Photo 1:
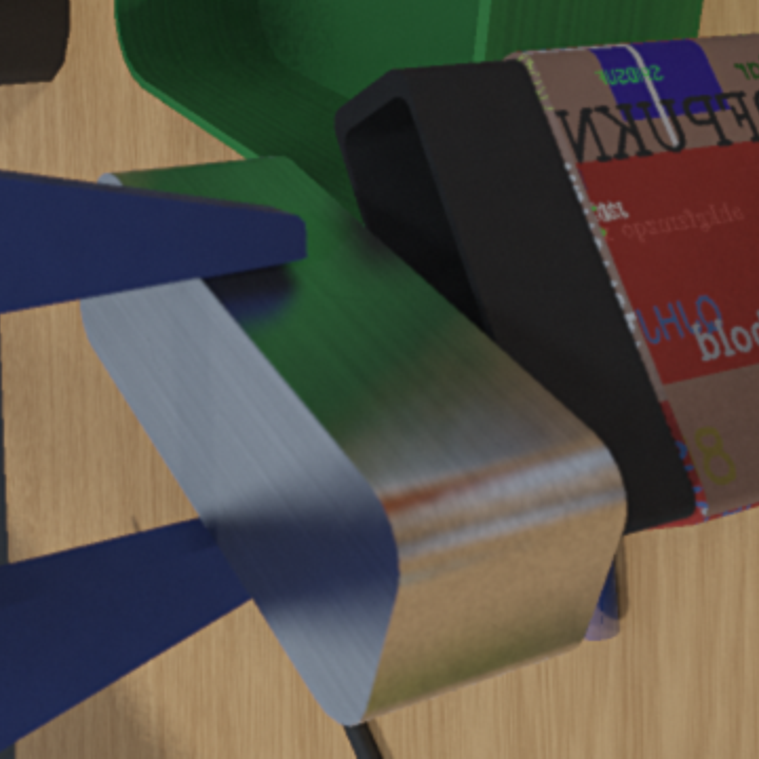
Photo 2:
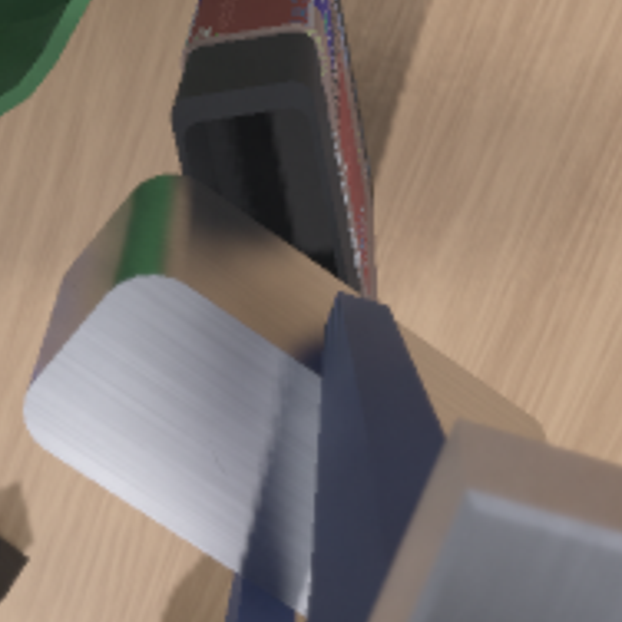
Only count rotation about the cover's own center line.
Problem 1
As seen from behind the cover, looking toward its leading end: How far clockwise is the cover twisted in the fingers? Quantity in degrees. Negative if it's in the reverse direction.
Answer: +20

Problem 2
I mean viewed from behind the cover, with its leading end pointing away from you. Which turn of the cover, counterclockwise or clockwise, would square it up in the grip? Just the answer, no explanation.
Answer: Counterclockwise

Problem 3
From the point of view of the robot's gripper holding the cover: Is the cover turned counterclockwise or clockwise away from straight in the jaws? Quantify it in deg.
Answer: Clockwise, 20°

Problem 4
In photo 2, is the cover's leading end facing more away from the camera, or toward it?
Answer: Away
